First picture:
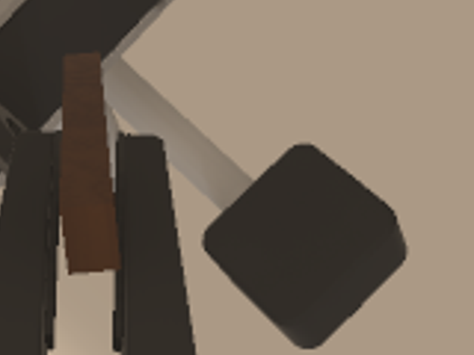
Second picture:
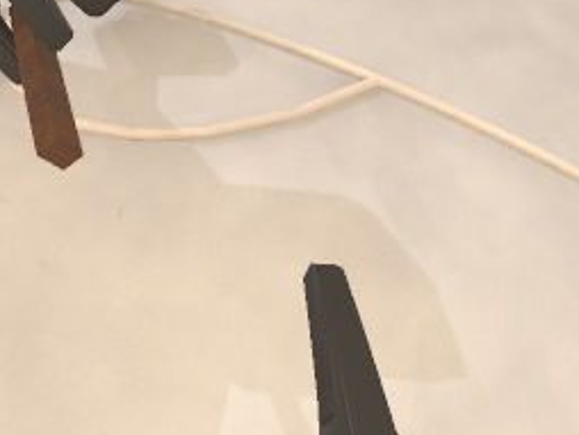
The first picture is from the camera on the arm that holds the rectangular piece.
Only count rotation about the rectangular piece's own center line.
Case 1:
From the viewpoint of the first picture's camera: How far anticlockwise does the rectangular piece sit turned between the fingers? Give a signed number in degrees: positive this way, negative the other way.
7
